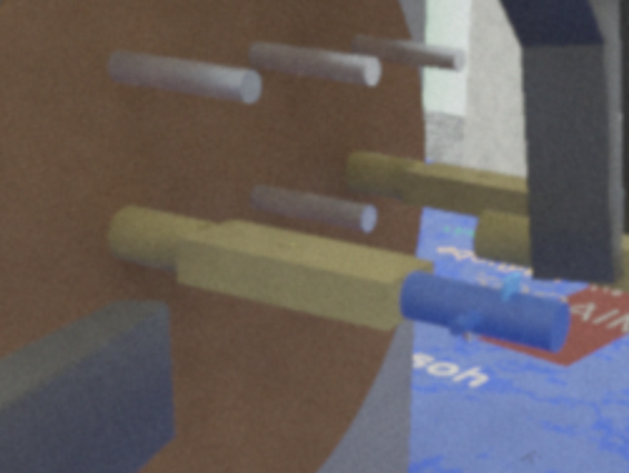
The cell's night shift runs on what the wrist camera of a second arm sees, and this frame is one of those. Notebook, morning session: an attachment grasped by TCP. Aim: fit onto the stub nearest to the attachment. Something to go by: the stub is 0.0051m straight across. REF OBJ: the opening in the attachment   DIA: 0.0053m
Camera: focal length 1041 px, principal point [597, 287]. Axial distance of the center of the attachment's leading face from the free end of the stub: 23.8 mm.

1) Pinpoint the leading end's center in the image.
[480, 234]

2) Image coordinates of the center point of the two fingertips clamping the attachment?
[597, 269]

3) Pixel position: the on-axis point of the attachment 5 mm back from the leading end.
[505, 239]

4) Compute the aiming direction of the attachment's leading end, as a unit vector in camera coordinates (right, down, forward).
[-0.97, -0.19, 0.17]

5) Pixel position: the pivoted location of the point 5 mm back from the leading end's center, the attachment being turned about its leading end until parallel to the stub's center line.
[504, 238]

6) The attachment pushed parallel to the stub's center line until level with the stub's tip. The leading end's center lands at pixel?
[371, 213]

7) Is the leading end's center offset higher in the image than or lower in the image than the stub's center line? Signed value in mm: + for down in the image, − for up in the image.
-1

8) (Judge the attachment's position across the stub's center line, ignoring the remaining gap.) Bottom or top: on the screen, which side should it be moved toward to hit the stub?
bottom

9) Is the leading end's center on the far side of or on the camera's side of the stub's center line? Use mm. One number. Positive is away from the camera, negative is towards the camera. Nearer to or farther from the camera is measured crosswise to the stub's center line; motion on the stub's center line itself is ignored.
1

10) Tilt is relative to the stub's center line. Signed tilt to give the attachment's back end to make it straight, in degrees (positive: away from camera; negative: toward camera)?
-9°

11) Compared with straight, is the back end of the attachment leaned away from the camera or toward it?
Away from the camera

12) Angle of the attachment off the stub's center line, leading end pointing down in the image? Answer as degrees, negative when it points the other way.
0
